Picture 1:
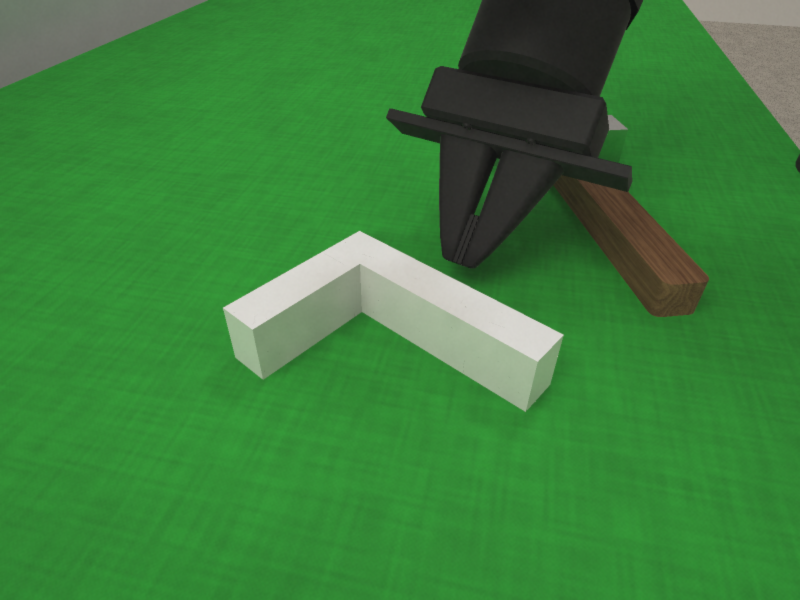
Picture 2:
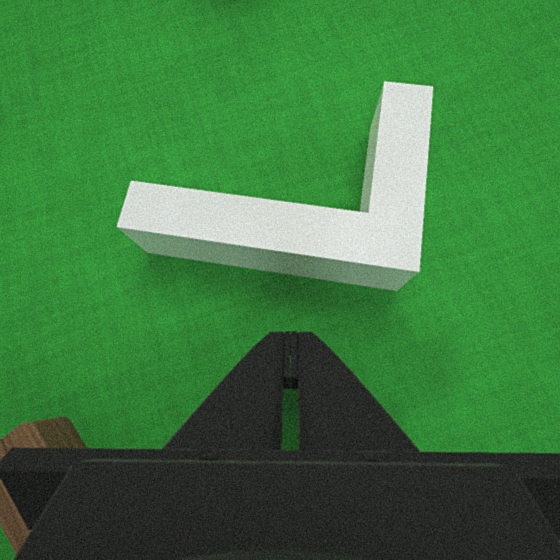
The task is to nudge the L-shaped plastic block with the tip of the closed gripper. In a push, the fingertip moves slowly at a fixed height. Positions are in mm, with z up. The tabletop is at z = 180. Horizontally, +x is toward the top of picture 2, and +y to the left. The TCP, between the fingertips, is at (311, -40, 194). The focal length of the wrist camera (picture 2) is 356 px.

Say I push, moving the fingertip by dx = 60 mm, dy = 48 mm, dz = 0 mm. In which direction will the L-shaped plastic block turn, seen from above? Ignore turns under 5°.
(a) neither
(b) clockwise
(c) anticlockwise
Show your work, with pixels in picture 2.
The push goes from (291, 336) to (179, 200).
In picture 2, it goes mostly up.
The center of mass is at (313, 213).
The push's line passes left of the center of mass.
Pushing up, left of the center of mass, turns it clockwise.
Answer: b
